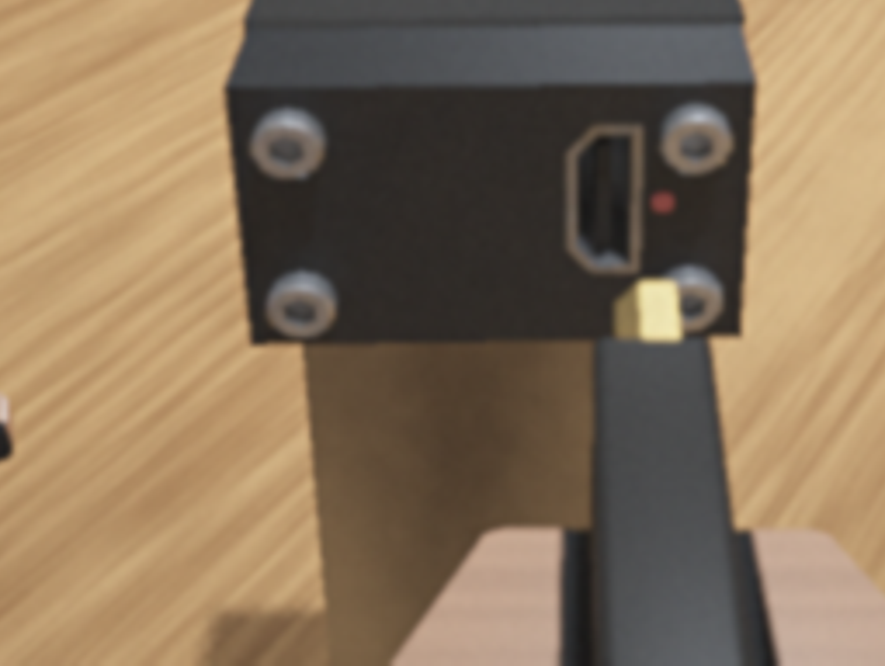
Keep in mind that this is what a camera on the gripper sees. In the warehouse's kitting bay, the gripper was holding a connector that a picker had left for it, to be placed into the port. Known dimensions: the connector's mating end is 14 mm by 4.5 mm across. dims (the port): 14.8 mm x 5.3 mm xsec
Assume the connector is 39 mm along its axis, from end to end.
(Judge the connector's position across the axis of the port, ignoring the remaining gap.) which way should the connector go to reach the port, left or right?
left
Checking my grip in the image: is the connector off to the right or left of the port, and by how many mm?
Right, 2.2 mm
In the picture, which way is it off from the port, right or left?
right
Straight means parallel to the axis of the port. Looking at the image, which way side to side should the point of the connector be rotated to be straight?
Left
